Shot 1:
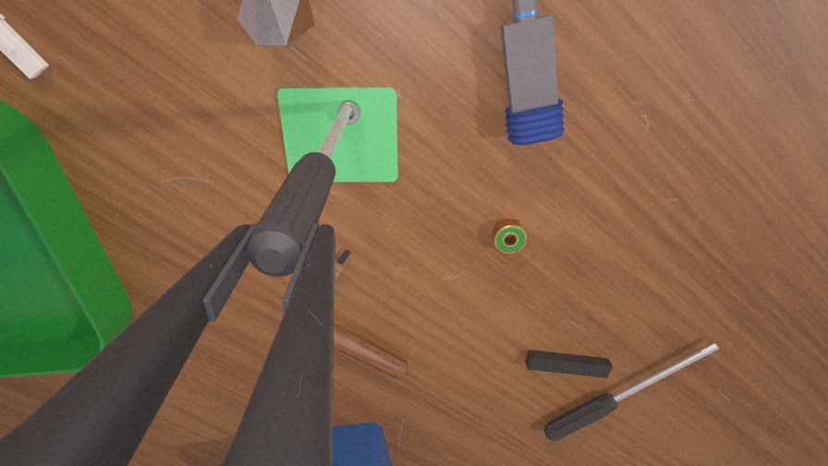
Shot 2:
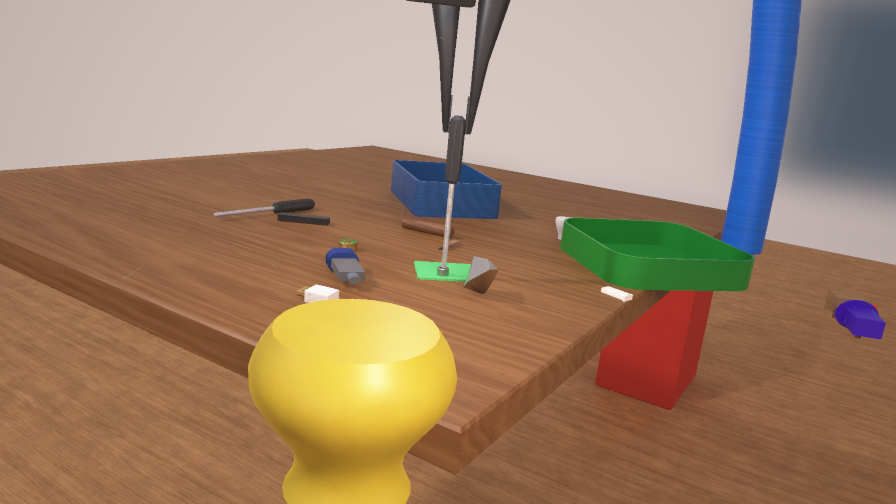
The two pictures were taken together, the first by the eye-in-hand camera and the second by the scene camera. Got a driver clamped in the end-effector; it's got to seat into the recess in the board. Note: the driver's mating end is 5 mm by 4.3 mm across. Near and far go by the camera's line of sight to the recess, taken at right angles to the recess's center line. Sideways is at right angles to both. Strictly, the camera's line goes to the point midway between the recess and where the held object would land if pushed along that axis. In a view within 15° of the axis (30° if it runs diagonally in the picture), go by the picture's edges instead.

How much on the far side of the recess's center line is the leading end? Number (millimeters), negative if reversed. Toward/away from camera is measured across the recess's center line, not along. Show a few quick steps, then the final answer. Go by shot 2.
Shot 2: leading end at (443, 265), recess at (443, 267)
Shot 1: leading end at (347, 109), recess at (348, 114)
Let g be the gap along the axis, d the offset away from shot 2's camera, and s the offset to the right in shot 2
s ≈ 0.4 mm
In shot 2 it looks 1.8 mm out along the axis: 0.96 g + 0.29 d = 1.8
In shot 1 it looks -1.9 mm out along the axis: 0.29 g + 0.9 d + 0.33 s = -1.9
Solving: g = 2.8 mm, d = -3.2 mm
So: -3.2

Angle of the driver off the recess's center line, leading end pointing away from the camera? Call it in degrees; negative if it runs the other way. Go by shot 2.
0

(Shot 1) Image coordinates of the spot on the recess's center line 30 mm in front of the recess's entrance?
(339, 131)

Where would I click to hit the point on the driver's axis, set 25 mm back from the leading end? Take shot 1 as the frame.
(340, 123)

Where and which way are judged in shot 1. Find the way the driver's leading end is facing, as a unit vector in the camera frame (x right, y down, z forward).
[0.00, -0.49, 0.87]

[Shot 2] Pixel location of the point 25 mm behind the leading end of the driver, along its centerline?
(446, 240)

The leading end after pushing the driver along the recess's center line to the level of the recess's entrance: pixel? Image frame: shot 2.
(443, 268)

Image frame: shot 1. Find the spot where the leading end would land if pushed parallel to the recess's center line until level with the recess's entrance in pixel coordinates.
(347, 107)

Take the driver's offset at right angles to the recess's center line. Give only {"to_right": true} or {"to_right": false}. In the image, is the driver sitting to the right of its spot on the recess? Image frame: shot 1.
{"to_right": false}

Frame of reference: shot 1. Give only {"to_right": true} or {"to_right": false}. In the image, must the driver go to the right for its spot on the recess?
{"to_right": true}
